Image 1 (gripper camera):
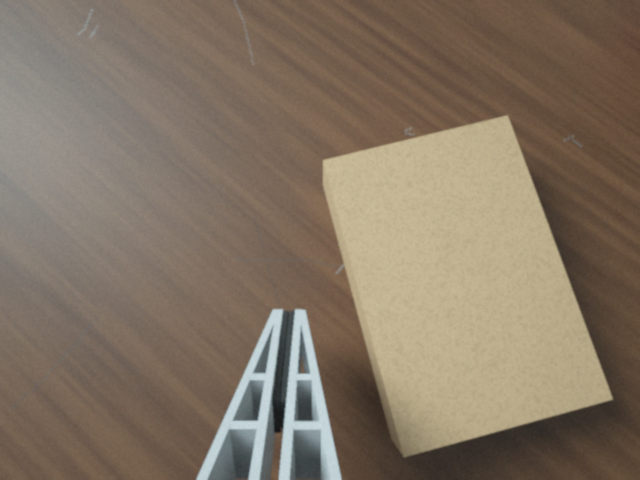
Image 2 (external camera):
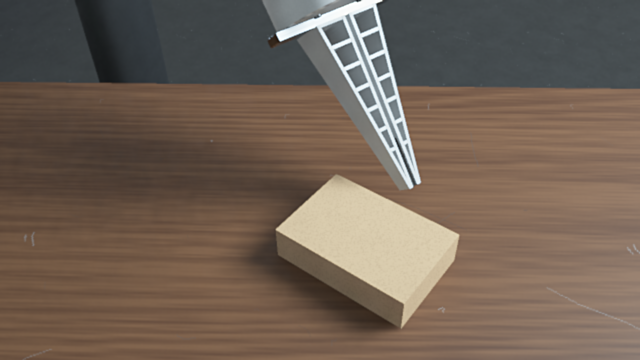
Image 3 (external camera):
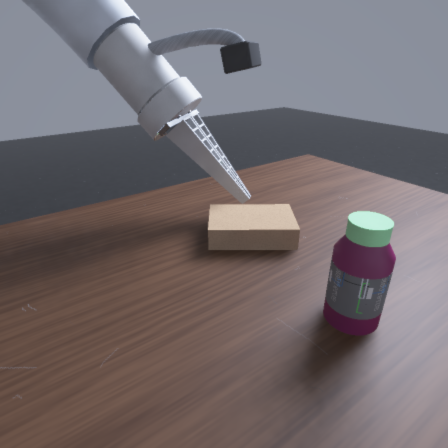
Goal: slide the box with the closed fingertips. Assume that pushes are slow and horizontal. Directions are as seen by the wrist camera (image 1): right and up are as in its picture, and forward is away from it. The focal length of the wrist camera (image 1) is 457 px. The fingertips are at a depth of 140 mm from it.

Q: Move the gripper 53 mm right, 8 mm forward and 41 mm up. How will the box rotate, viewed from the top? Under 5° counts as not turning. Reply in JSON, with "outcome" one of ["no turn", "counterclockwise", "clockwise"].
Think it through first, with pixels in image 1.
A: The push goes from (289, 324) to (453, 195).
In image 1, it goes mostly right.
The center of mass is at (449, 278). Projected to the push's height, it's at (455, 274).
The push's line passes above the center of mass.
Pushing right, above the center of mass, turns it clockwise.
Answer: {"outcome": "clockwise"}
